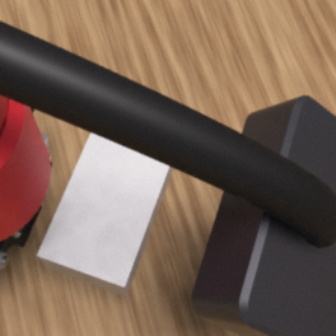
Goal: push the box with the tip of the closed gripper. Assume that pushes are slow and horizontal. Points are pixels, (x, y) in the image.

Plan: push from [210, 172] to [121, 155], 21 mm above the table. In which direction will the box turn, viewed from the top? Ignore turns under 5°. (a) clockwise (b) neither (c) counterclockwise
c
